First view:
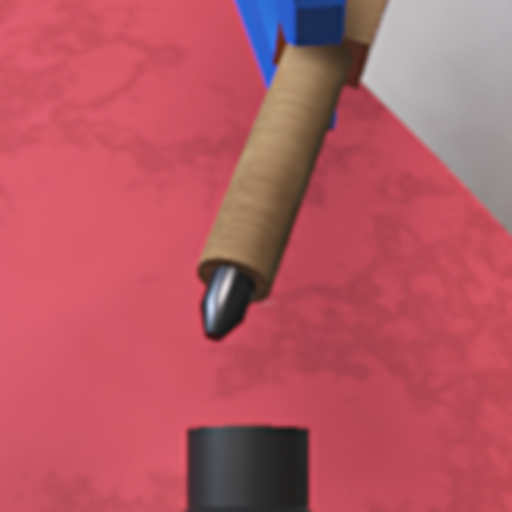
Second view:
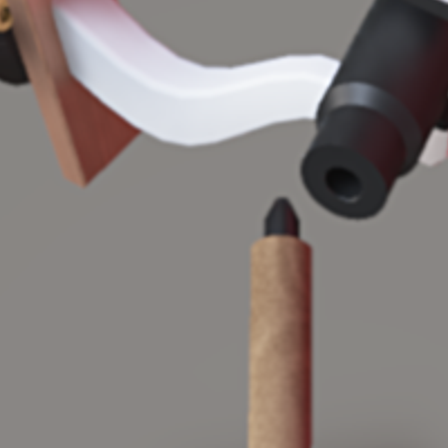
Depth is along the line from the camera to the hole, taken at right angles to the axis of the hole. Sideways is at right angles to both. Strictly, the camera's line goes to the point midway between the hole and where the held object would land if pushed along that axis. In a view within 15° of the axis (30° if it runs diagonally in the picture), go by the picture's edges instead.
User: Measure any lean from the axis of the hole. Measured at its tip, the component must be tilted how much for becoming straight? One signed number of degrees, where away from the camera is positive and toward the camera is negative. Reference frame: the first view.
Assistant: +21°
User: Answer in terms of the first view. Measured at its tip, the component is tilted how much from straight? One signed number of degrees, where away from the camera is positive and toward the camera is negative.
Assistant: -21°
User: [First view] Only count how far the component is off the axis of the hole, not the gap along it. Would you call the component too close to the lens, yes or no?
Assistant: Yes
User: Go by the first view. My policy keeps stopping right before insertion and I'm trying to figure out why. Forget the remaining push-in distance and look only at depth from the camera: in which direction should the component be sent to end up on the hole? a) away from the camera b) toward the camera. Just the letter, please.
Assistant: a
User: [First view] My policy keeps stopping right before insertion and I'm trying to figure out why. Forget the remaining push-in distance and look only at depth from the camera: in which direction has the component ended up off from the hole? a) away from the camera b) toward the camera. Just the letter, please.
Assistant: b
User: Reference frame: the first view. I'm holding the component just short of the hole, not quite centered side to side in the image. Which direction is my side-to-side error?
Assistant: Leftward.
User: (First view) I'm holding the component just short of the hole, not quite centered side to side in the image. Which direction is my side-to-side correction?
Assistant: Rightward.
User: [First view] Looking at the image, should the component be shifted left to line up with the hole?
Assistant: No
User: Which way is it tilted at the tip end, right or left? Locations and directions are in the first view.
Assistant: left
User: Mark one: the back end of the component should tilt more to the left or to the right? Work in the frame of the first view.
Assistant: left
